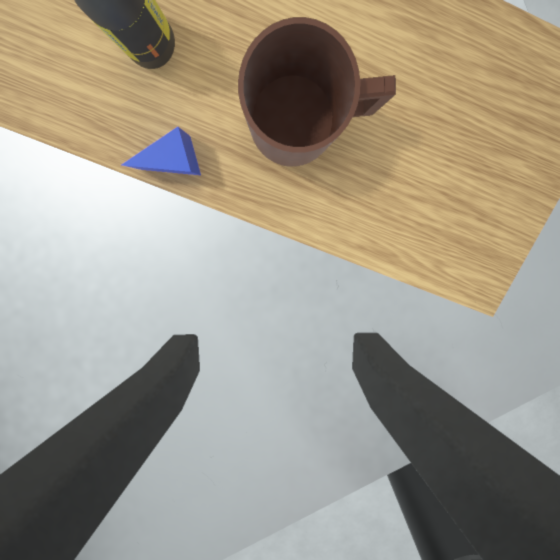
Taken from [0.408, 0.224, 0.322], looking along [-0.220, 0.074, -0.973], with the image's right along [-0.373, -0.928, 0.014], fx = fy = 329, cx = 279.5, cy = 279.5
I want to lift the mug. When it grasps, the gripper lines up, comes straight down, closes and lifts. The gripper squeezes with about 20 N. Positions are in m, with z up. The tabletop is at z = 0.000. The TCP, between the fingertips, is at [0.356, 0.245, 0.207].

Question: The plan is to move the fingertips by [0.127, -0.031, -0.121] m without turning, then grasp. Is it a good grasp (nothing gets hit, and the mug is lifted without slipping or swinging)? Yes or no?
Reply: Yes

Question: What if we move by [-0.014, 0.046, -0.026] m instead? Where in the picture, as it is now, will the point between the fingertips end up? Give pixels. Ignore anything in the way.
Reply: [197, 388]

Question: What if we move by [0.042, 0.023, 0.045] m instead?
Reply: [108, 317]

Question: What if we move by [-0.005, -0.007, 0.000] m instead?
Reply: [297, 358]

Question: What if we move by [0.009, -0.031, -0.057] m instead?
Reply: [324, 270]
